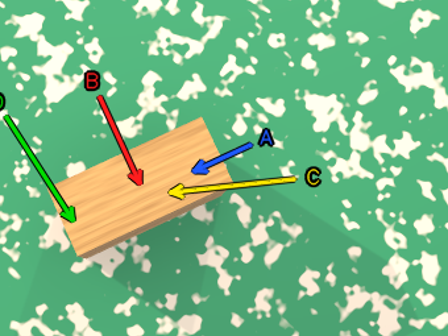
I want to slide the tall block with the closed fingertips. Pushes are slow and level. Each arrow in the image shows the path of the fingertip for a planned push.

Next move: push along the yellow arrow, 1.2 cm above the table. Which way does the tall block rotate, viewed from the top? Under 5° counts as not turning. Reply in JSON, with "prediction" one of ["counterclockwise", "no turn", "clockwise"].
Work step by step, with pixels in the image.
The push goes from [294, 179] to [171, 192].
In the image, it goes mostly left.
The center of mass is at [140, 192].
The push's line passes through the center of mass.
Pushing left, through the center of mass, slides it with almost no turn.
Answer: {"prediction": "no turn"}
